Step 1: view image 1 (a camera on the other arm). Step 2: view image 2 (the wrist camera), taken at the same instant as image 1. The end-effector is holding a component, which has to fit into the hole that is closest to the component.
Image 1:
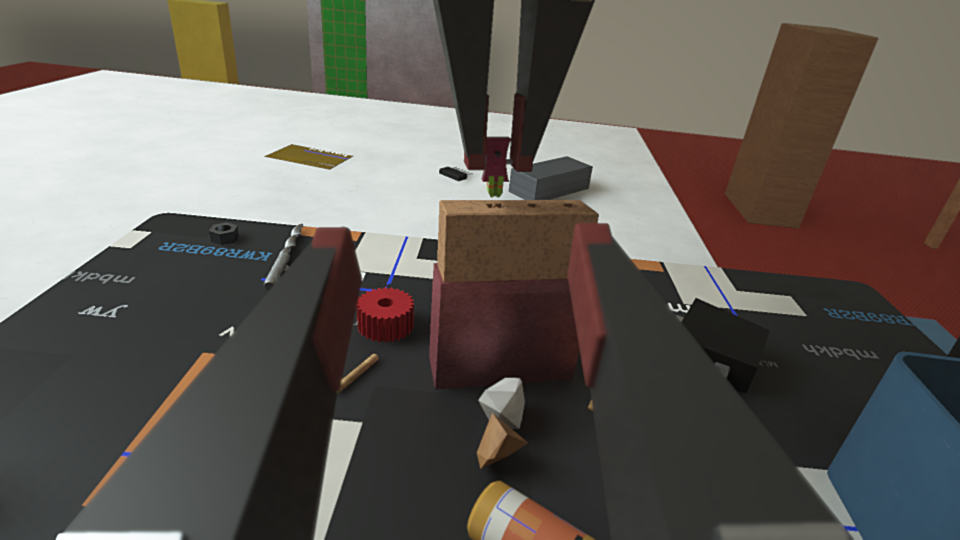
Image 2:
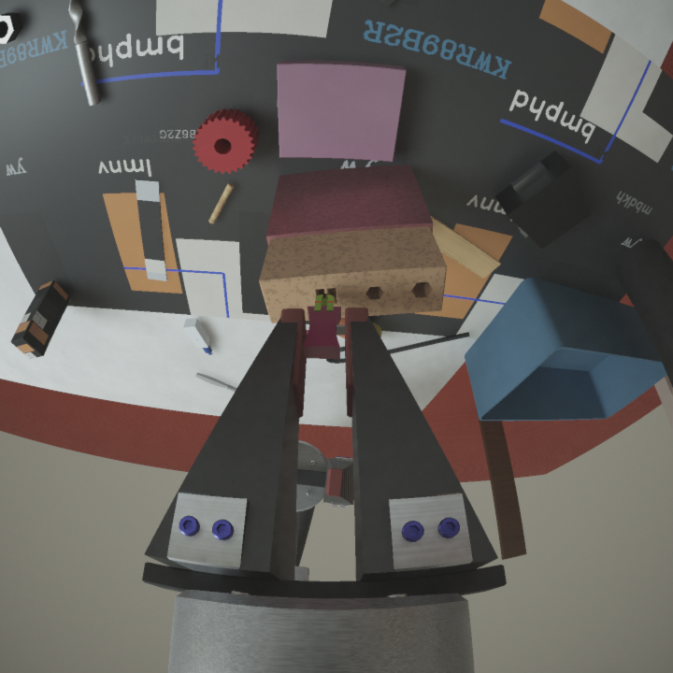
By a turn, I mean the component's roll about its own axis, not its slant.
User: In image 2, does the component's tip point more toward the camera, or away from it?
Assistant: away

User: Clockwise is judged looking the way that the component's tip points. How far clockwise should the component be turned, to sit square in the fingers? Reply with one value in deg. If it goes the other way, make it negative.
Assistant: 0
